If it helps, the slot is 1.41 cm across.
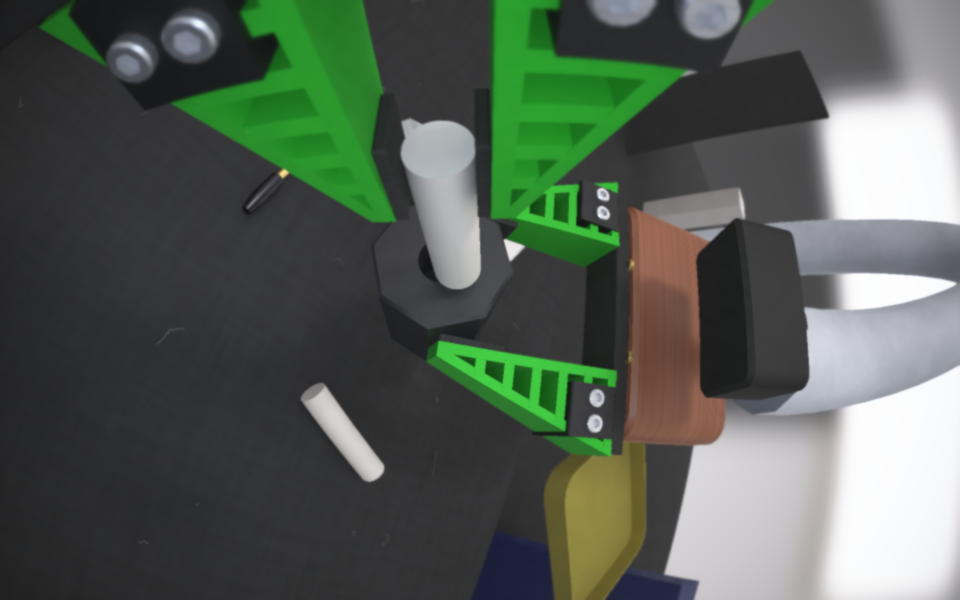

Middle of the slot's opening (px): (442, 260)
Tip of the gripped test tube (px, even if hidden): (457, 268)
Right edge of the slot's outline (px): (466, 264)
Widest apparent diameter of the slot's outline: 49 px
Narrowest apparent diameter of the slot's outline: 45 px
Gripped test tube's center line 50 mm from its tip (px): (439, 157)
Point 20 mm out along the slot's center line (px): (446, 228)
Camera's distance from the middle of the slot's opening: 12.5 cm
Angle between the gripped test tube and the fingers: 0.0°
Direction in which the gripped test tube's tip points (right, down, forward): [0.02, 0.32, 0.95]
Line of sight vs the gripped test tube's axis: 23.0°

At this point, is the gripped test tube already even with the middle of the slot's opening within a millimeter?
No
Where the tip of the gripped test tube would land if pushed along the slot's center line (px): (456, 274)

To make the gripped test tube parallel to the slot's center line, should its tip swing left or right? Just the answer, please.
Left

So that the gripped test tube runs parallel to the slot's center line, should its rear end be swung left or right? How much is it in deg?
Right, 8.2°

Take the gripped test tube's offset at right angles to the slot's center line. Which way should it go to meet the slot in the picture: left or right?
Left

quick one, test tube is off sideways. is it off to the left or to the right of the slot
to the right

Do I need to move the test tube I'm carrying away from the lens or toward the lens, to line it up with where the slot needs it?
I need to move it away from the lens.

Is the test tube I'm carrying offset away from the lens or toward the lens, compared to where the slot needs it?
It's offset toward the lens.
